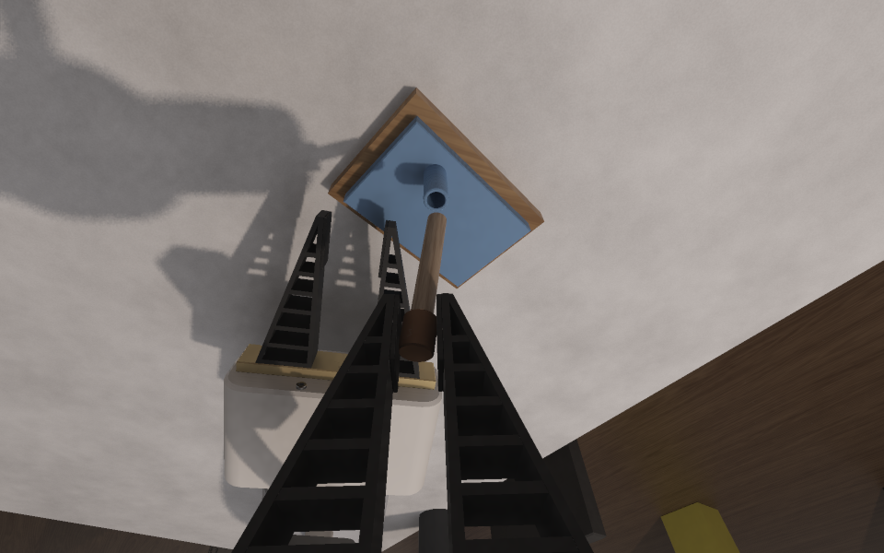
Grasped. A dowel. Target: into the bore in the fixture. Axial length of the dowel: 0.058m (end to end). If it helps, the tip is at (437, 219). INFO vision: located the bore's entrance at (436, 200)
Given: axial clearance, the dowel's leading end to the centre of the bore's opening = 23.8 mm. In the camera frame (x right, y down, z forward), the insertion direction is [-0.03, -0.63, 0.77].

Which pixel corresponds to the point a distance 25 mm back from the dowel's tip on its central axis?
(429, 269)
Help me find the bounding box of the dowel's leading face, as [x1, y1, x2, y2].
[427, 212, 446, 226]
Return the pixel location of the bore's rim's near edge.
(435, 192)
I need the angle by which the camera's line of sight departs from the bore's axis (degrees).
29
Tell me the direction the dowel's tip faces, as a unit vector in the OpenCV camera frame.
[0.10, -0.77, 0.64]
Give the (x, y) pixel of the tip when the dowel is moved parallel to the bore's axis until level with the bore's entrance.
(435, 190)
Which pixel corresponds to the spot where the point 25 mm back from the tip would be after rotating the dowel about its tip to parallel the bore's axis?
(438, 259)
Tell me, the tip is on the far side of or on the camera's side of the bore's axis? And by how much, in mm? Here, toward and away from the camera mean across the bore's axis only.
4.8 mm to the camera's side
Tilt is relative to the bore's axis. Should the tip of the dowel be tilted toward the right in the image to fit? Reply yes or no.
no
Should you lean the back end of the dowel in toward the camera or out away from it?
toward
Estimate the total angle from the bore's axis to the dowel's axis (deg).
13
